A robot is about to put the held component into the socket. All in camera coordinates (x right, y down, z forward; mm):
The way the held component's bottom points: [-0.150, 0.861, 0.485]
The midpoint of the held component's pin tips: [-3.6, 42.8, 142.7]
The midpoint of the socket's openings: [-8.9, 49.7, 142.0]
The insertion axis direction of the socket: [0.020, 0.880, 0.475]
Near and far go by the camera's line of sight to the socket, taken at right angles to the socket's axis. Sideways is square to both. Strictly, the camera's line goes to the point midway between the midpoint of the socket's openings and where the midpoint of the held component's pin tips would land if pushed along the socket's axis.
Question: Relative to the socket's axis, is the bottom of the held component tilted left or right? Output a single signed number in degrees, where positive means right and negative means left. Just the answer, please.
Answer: -10

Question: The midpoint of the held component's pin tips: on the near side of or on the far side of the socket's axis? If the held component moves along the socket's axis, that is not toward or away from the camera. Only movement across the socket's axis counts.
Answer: far side

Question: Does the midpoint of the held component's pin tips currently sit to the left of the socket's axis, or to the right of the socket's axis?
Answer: right

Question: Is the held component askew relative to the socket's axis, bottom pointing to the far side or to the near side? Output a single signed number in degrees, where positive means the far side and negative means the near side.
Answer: 2
